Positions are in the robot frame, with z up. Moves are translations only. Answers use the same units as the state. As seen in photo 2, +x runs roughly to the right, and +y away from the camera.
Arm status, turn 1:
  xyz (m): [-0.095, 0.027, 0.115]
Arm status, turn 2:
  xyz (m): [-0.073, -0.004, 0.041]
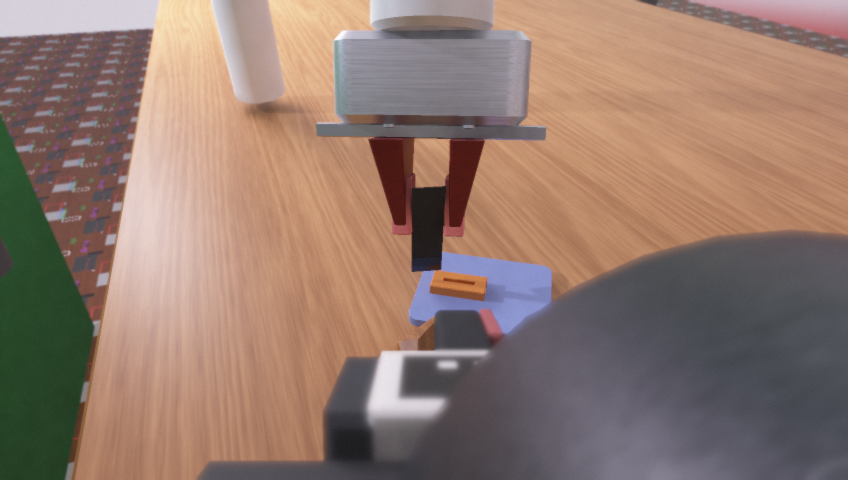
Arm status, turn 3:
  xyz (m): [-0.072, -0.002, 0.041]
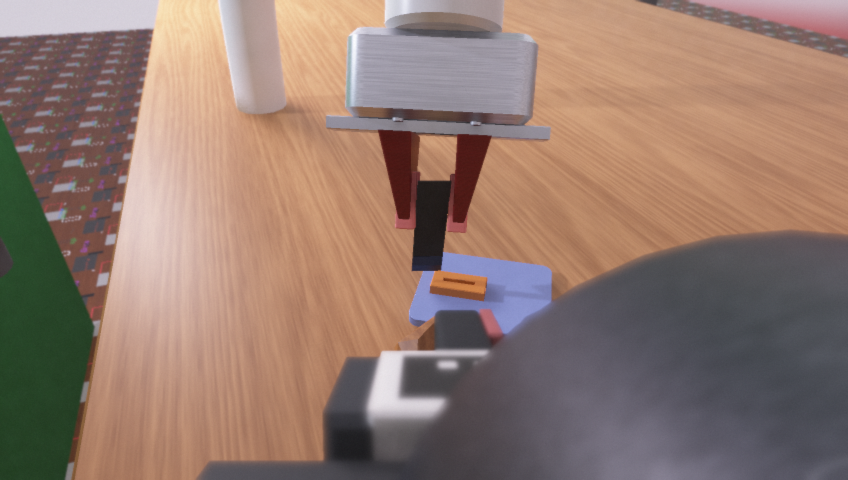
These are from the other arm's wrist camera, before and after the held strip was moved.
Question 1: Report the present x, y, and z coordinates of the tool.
[-0.072, -0.002, 0.041]
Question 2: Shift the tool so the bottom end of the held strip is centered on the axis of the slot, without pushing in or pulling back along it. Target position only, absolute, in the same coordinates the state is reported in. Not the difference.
[-0.055, -0.004, 0.041]
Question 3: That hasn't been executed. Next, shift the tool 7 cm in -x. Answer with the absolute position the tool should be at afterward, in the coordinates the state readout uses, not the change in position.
[-0.142, -0.002, 0.041]
